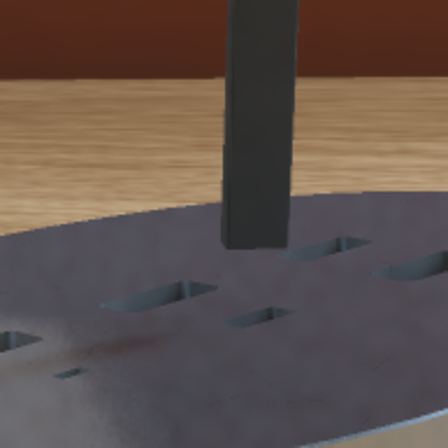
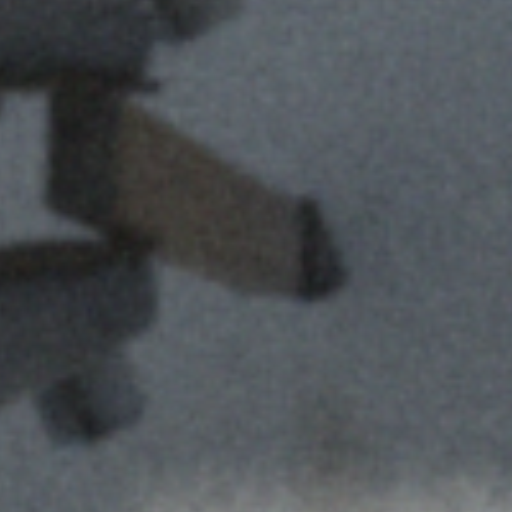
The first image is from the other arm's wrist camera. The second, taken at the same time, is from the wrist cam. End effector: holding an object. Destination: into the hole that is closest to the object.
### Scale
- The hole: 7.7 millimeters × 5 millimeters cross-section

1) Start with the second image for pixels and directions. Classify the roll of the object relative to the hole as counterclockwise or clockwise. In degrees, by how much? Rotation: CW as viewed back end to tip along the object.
Clockwise, 24°
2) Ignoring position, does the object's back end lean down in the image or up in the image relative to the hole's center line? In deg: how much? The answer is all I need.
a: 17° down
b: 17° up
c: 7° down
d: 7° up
d
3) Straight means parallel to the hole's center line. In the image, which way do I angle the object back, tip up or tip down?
Tip up
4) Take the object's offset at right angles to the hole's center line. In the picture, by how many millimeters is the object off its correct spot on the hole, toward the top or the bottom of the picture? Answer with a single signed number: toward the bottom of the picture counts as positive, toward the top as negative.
-1 mm
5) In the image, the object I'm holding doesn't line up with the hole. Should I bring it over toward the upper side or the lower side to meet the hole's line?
lower
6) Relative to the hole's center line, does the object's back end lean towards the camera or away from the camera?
Towards
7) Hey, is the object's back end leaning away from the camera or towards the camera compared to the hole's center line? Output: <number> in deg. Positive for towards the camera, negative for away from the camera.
+6
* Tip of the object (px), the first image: (254, 243)
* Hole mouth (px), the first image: (257, 317)
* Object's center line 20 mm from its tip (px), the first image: (261, 63)
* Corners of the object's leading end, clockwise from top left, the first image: (219, 239), (281, 238), (289, 248), (226, 249)
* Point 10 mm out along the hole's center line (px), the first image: (247, 229)
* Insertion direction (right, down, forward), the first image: [0.16, 0.94, 0.31]
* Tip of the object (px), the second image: (269, 248)
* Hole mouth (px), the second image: (302, 252)
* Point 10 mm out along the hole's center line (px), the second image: (267, 258)
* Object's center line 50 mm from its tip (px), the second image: (102, 162)
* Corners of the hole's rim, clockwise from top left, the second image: (252, 219), (311, 192), (353, 284), (294, 312)
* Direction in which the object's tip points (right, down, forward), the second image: [0.20, 0.11, 0.97]
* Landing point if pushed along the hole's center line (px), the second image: (298, 243)
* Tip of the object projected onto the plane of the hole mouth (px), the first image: (262, 315)
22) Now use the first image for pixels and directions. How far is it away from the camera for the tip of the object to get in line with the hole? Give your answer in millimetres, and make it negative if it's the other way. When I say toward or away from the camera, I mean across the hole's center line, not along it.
0
